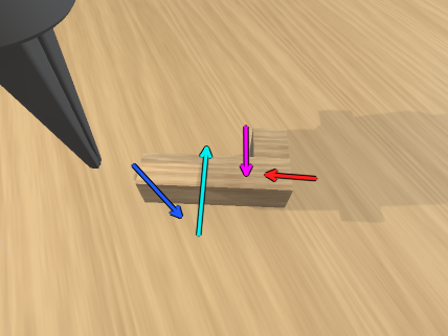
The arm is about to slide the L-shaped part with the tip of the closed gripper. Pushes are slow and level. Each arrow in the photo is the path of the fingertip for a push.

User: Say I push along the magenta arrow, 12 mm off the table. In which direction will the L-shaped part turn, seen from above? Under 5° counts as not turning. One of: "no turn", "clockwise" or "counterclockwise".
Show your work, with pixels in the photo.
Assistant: The push goes from (245, 127) to (246, 174).
In the photo, it goes mostly down.
The center of mass is at (227, 174).
The push's line passes right of the center of mass.
Pushing down, right of the center of mass, turns it clockwise.
Answer: clockwise
